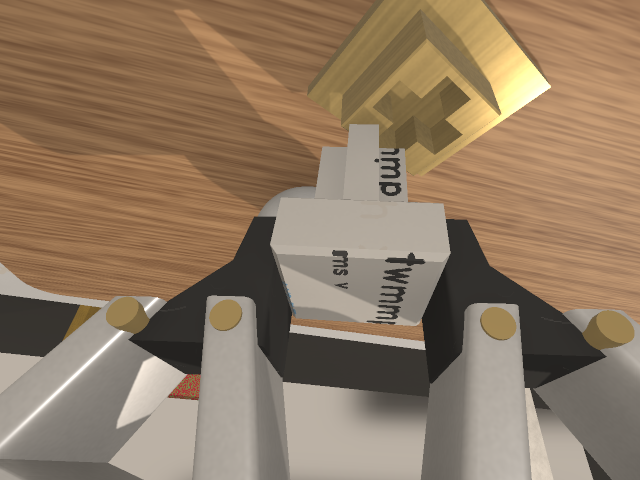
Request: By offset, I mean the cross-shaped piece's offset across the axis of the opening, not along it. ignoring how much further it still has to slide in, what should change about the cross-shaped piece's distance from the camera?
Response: make it closer
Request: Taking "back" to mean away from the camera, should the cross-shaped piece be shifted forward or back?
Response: forward
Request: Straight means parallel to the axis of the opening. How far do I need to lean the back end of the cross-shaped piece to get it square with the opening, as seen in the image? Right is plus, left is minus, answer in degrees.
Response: 1.7°
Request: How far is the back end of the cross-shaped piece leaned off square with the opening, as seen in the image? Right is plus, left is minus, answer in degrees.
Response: -1.7°
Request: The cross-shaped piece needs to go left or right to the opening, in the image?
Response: Right
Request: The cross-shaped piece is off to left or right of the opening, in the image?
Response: Left
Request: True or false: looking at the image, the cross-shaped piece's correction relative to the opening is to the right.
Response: True
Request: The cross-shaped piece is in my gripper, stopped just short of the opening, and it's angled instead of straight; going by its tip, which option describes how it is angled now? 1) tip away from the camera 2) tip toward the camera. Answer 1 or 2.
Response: 1
